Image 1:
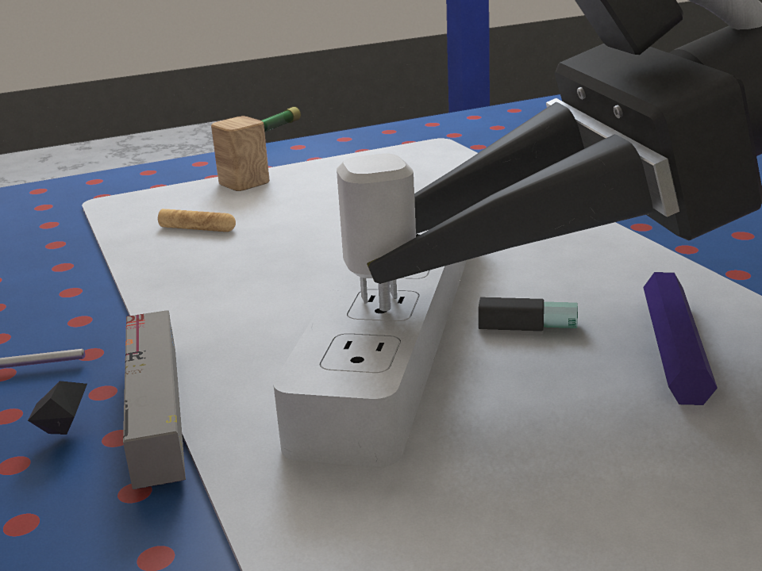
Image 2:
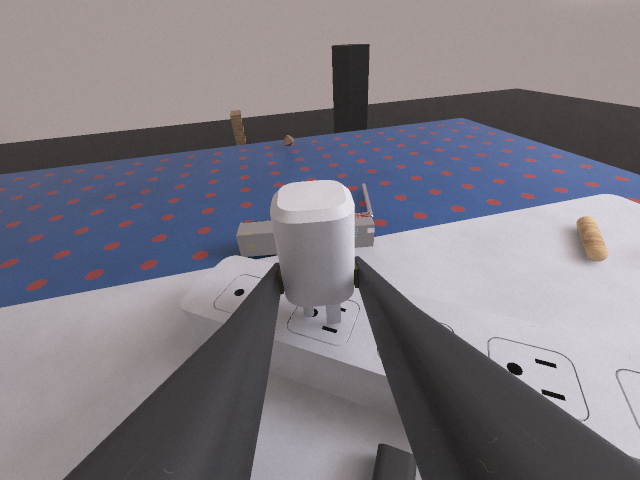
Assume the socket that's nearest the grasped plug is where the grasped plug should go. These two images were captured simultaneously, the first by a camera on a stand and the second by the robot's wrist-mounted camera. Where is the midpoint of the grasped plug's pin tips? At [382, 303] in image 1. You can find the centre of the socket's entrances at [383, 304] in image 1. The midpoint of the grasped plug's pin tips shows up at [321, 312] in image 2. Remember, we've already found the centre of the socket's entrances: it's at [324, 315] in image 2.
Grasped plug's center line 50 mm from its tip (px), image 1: [375, 189]
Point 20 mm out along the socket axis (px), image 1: [381, 260]
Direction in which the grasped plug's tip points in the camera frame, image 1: [0.05, 0.91, 0.42]
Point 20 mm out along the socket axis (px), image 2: [321, 284]
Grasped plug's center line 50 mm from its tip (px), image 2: [313, 221]
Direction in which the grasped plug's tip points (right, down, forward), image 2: [0.06, 0.82, 0.57]
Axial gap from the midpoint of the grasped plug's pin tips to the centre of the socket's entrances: 1.1 mm
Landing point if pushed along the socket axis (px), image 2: [321, 314]
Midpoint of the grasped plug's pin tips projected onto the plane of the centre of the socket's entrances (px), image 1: [382, 305]
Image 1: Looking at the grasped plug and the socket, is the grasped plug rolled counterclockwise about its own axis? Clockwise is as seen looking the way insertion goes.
Yes
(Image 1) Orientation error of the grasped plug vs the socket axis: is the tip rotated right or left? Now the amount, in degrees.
0°
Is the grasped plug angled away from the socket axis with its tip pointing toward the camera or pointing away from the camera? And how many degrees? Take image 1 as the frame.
0°
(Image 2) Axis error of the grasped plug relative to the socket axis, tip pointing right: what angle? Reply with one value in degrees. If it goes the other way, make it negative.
0
